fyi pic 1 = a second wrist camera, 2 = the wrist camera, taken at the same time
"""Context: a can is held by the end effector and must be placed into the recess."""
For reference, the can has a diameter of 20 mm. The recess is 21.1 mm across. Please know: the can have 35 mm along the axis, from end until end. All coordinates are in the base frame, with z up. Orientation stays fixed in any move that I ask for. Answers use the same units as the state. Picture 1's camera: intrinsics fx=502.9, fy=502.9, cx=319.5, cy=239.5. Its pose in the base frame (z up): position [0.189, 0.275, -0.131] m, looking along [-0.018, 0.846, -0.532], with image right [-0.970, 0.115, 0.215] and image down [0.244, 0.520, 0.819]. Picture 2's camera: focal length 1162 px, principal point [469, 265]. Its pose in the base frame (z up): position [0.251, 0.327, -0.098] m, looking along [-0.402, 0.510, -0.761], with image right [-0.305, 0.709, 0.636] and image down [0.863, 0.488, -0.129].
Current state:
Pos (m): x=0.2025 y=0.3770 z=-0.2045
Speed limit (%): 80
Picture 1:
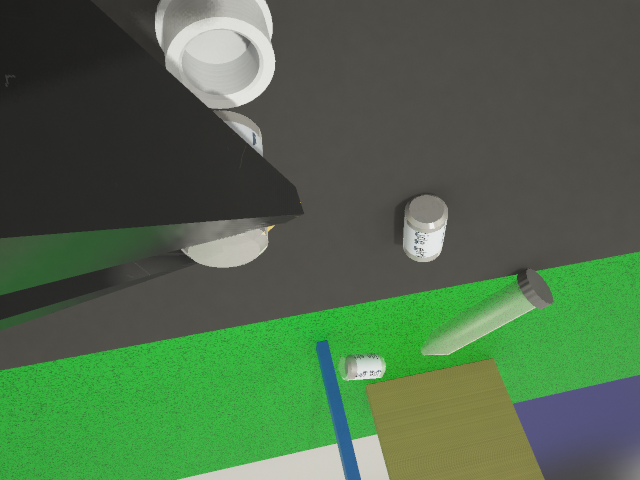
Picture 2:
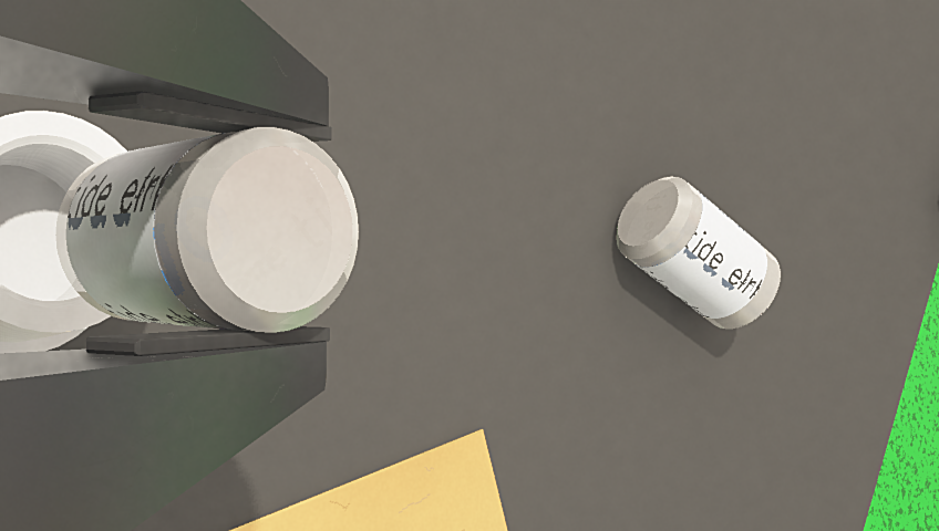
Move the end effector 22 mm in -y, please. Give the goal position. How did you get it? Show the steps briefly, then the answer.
Now at x=0.2025 y=0.3770 z=-0.2045
Move by x=0.0000 y=-0.0220 z=0.0000
x: 0.2025 + 0.0000 = 0.2025
y: 0.3770 - 0.0220 = 0.3550
z: -0.2045 + 0.0000 = -0.2045
Answer: x=0.2025 y=0.3550 z=-0.2045
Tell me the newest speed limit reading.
80%
